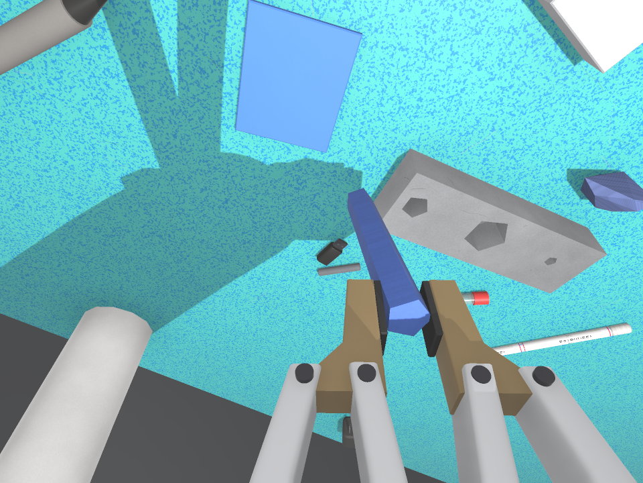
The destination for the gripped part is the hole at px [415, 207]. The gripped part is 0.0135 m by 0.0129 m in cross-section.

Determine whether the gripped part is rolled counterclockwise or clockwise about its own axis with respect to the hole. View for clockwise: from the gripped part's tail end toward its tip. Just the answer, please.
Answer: counterclockwise
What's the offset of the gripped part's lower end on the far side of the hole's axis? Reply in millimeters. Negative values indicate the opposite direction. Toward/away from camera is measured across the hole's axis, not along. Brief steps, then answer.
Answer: Tip at (358, 200), hole at (415, 207)
Gap along the axis ≈ 10.3 mm
Pushed straight in, it lands at (358, 188)
Its miss has a component of 27.6 px to the near side
Scale that way ≈ 1.46 px/mm
Offset = 27.6 / 1.46 = 18.9 mm
=> -18.9
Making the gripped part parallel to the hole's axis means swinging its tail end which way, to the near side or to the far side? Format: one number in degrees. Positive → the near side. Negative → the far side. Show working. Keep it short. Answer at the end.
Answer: If it were straight, the gripped part would be seen about 38° from end-on
It's seen about 23° from end-on
Its tail end leans 38 - 23 = 15° to the near side, so its tip points to the far side
=> -15
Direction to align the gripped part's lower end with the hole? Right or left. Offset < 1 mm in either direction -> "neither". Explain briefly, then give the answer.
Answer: Tip at (358, 200), hole at (415, 207)
Gap along the axis ≈ 10.3 mm
Pushed straight in, it lands at (358, 188)
Its miss has a component of 54.3 px left
Scale that way ≈ 1.87 px/mm
Offset = 54.3 / 1.87 = 29.0 mm
=> right
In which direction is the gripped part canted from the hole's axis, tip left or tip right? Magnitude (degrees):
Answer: left, 10 degrees
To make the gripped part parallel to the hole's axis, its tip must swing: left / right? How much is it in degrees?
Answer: right, 10 degrees
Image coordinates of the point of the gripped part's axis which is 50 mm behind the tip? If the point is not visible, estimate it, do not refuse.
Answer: (378, 247)
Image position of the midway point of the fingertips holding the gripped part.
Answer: (398, 292)
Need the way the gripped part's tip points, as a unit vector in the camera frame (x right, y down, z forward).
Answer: [-0.06, -0.47, 0.88]
